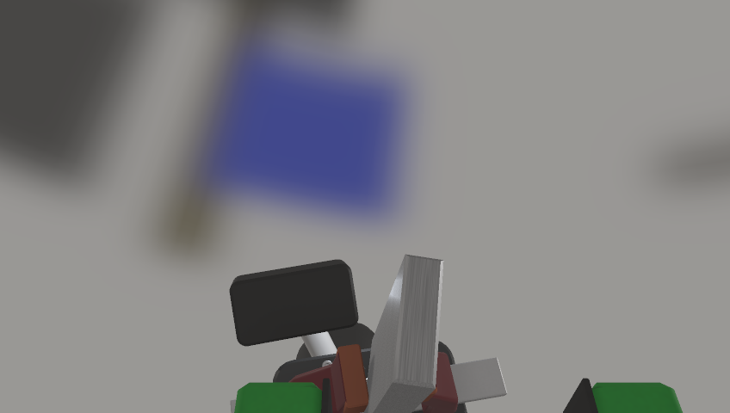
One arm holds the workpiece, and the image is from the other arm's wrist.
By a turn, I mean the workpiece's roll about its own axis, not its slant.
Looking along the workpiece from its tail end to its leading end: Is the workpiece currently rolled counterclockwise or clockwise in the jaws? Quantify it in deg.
Counterclockwise, 17°
